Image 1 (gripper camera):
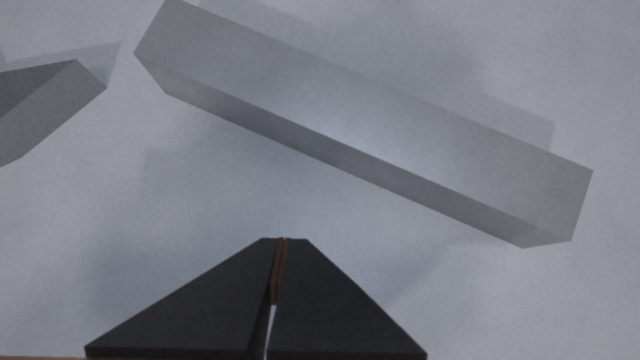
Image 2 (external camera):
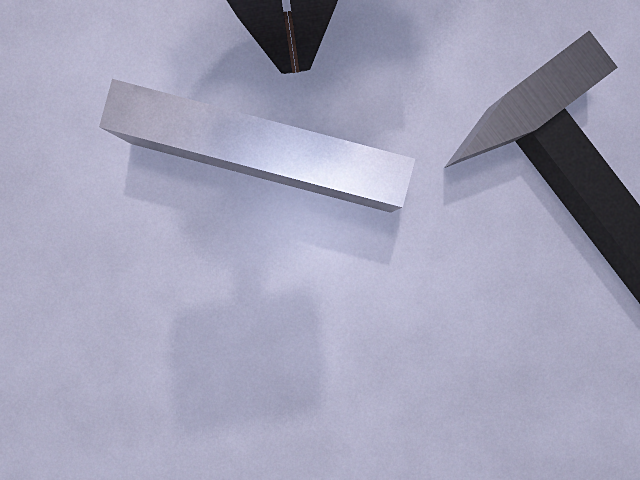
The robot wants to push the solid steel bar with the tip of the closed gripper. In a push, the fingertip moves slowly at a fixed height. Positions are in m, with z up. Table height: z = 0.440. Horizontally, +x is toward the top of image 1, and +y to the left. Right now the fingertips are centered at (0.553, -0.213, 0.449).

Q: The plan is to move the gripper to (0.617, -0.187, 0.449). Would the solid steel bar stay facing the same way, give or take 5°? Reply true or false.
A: false
